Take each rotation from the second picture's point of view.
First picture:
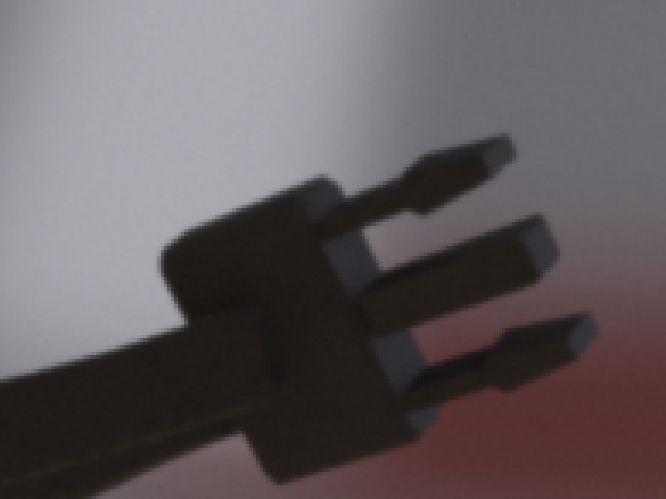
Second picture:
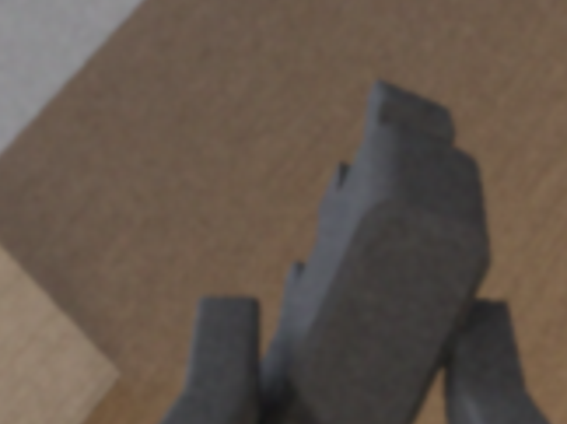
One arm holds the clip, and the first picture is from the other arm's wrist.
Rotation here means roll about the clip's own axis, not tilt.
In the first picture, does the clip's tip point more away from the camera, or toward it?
Toward

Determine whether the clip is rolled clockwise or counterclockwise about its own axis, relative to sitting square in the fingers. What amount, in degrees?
22 degrees clockwise
